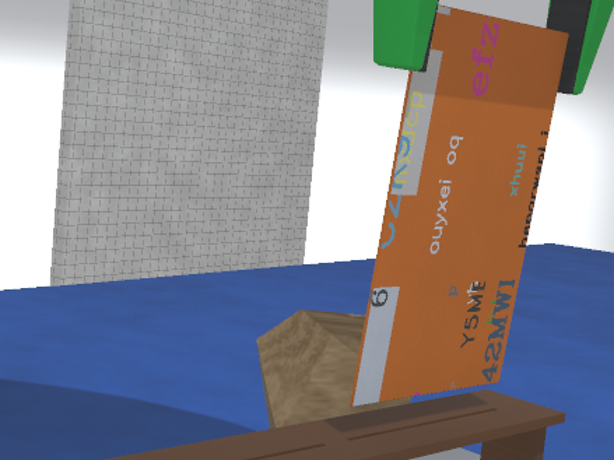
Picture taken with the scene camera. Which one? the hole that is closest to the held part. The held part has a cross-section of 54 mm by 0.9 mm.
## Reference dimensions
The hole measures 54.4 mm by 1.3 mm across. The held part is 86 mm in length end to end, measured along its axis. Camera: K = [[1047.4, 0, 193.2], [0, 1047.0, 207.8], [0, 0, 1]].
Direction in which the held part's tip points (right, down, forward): [-0.15, 0.98, 0.16]
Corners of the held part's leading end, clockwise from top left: (353, 404), (492, 381), (495, 383), (357, 406)
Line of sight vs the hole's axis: 75°
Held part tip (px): (429, 393)
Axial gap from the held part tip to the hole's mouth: 6 mm
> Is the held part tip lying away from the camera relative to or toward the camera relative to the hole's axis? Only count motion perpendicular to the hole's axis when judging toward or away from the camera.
Away
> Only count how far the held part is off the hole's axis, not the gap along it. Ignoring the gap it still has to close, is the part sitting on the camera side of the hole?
No
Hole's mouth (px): (427, 423)
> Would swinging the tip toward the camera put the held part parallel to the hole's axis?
Yes
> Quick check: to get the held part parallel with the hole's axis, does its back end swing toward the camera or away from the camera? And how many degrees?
Away, 3°
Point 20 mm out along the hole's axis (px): (436, 337)
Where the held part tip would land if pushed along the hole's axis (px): (426, 420)
